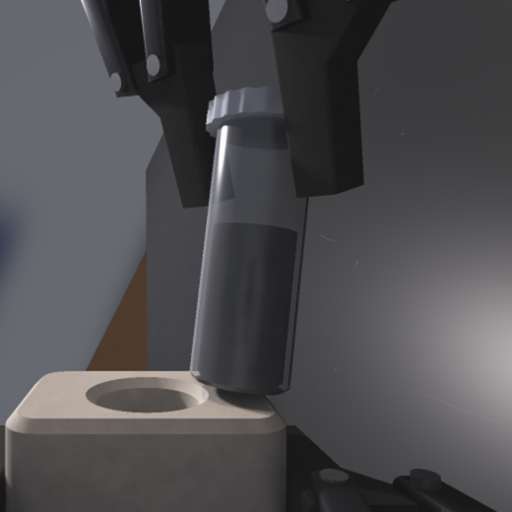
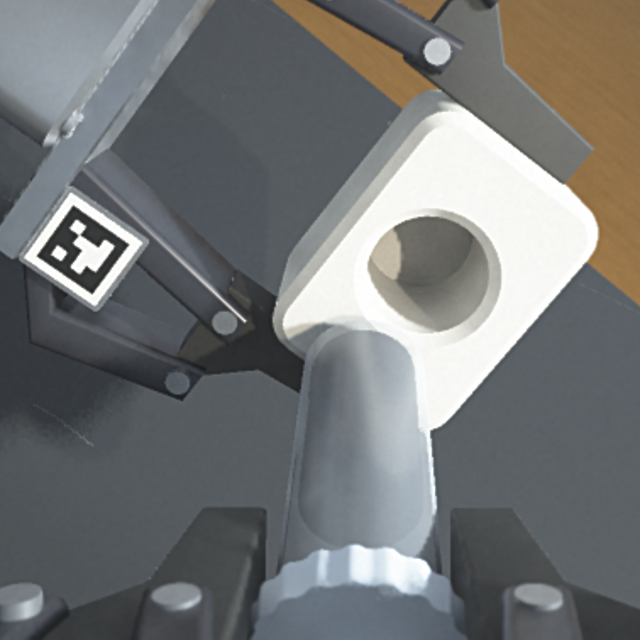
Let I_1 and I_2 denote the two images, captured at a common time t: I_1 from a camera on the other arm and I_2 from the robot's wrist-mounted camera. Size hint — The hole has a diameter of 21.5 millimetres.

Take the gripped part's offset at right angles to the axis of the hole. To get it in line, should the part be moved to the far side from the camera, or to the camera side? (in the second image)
To the camera side, 14.7 mm.
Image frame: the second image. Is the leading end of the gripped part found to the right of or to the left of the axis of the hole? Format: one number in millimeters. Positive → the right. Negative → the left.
-12.2
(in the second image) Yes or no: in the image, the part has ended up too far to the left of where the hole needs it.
Yes
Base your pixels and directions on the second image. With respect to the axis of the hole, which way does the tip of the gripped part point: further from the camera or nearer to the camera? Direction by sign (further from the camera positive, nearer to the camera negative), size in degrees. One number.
-8
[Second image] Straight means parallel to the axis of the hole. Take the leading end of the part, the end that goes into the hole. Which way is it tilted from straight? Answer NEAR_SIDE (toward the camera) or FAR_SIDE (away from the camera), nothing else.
NEAR_SIDE
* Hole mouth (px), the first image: (147, 392)
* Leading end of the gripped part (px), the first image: (238, 384)
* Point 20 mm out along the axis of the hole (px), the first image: (147, 296)
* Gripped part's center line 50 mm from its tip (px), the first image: (263, 151)
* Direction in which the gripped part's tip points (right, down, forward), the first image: [-0.12, 0.99, -0.08]
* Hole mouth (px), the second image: (428, 279)
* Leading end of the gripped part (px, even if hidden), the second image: (364, 368)
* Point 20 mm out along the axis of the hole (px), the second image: (437, 325)
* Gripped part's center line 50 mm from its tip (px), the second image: (358, 602)
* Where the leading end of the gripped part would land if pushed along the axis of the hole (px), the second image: (364, 364)
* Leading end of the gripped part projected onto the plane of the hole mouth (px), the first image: (238, 391)
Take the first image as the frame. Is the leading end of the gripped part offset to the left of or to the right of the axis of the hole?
Right
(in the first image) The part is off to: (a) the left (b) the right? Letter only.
b
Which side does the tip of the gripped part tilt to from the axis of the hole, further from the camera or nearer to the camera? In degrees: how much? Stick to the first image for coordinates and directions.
Nearer, 5°
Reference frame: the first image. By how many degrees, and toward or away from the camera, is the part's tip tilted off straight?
5 degrees, toward the camera.
